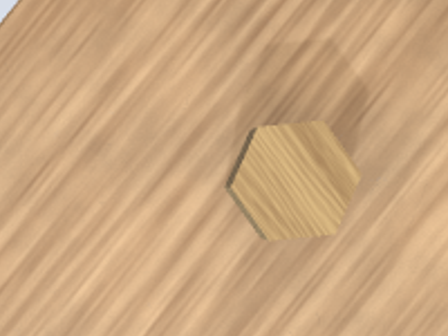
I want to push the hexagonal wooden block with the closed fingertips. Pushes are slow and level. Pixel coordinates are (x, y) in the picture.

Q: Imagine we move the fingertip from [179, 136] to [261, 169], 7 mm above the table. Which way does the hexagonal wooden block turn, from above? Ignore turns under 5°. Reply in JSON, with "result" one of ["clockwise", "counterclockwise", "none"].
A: {"result": "none"}
